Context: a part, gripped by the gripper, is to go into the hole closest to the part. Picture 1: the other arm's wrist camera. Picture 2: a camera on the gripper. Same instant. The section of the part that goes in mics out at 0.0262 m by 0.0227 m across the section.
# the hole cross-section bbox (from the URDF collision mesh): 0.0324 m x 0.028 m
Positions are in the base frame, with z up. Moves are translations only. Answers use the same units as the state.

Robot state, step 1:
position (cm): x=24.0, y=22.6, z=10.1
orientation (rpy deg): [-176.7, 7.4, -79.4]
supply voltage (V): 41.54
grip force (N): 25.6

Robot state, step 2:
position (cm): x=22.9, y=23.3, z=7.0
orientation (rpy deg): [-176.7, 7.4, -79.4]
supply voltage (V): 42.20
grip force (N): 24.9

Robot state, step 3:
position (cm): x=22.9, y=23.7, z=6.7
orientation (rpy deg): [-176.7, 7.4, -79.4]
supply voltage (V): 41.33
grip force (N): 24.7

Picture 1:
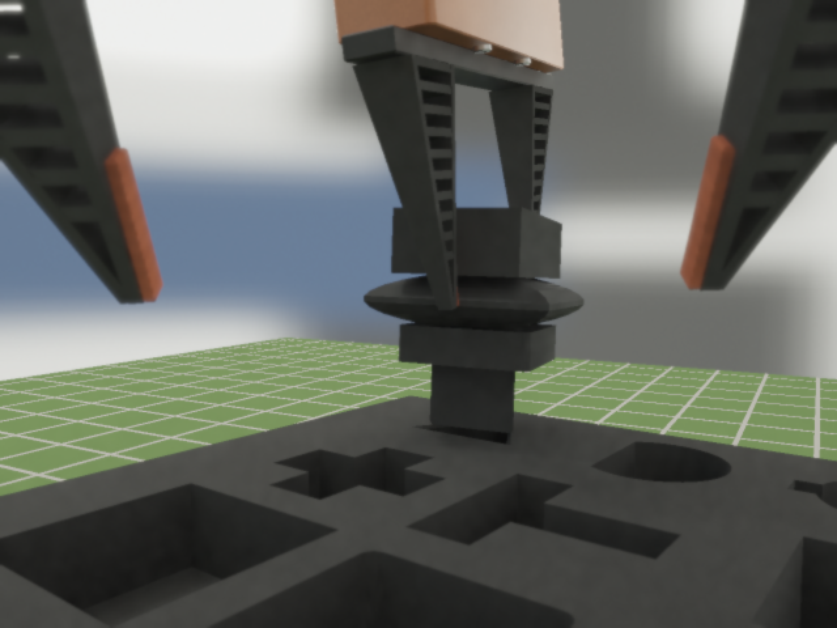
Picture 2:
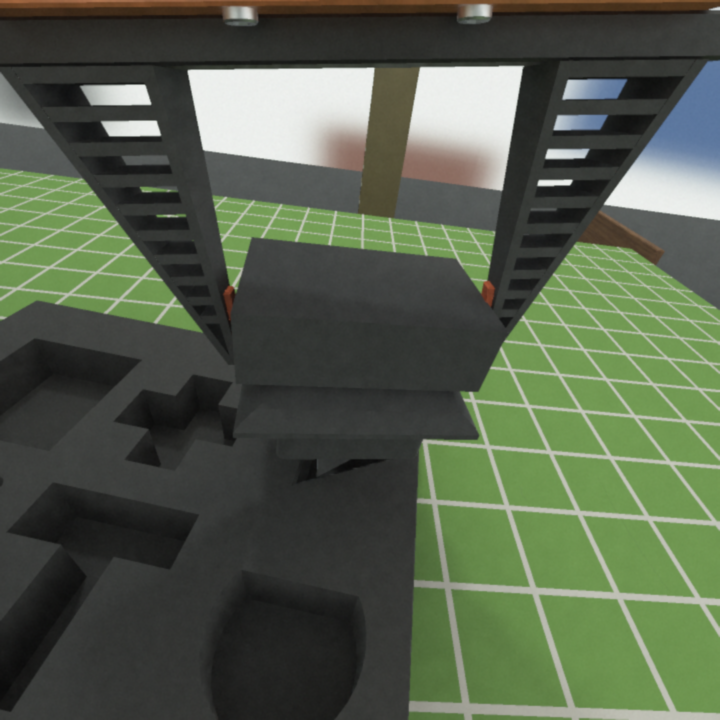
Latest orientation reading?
[-176.7, 7.4, -79.4]
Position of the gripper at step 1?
x=24.0, y=22.6, z=10.1
